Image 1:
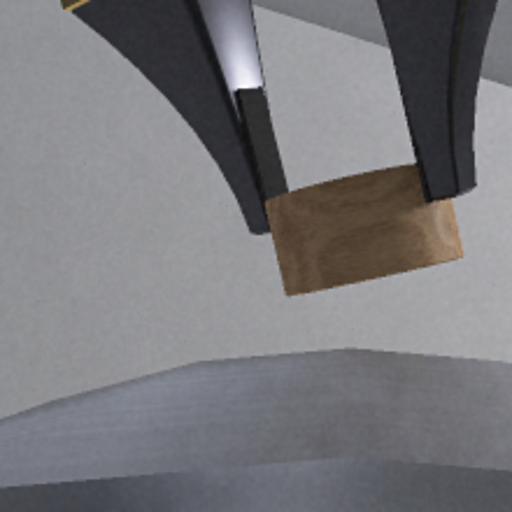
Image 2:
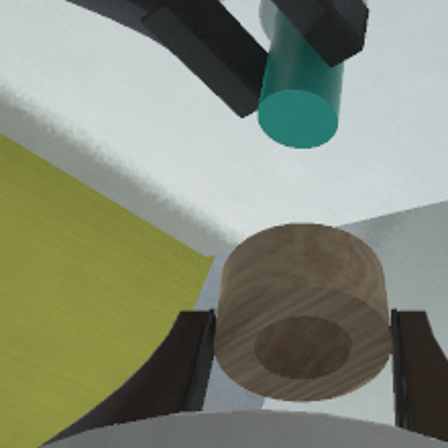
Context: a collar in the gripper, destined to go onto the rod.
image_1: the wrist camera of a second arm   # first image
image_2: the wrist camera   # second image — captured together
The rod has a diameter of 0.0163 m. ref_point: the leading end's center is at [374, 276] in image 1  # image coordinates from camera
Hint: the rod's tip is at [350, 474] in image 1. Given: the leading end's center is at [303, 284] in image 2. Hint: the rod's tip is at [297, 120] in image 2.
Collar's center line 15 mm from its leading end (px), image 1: [355, 189]
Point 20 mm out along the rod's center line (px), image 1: [350, 343]
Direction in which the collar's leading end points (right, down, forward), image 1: [0.22, 0.98, 0.03]
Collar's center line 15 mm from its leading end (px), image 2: [303, 344]
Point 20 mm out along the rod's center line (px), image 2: [286, 197]
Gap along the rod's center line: 31.4 mm
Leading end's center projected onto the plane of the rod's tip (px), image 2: [318, 160]
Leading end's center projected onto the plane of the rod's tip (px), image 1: [375, 465]

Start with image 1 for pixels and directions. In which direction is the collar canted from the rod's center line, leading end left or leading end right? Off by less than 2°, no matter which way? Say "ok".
Right

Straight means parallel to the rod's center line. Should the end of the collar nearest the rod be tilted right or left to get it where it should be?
left

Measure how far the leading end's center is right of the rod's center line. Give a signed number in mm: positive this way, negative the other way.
3.8

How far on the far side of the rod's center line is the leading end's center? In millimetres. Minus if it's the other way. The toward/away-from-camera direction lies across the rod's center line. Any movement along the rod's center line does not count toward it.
11.3

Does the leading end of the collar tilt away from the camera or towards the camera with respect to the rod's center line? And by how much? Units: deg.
Away, 6°

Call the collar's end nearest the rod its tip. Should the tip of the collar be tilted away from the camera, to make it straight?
No
